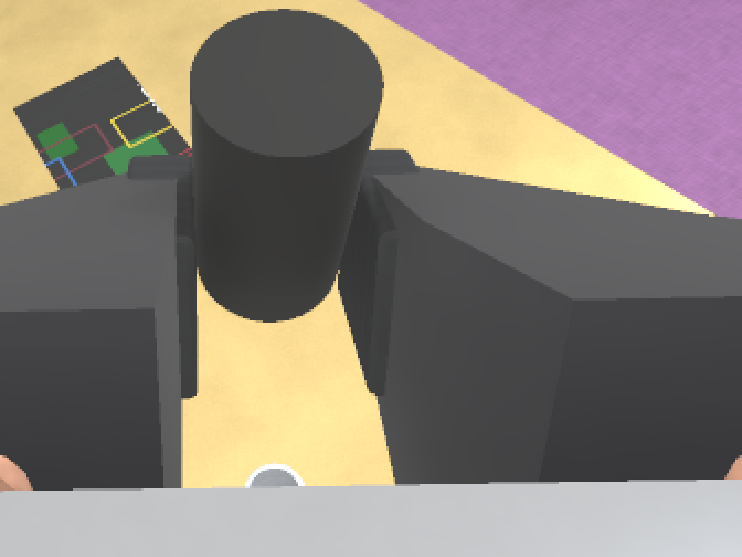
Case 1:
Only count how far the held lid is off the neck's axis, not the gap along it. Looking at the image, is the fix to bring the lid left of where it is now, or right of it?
The fix is to bring it left.
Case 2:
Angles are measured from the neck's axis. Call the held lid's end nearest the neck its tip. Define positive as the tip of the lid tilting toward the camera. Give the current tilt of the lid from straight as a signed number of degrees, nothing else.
-11
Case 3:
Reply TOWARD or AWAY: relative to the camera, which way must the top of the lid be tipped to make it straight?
AWAY
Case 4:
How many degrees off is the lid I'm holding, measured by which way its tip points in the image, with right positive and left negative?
-9°
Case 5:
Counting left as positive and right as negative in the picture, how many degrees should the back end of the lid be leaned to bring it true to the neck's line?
9°
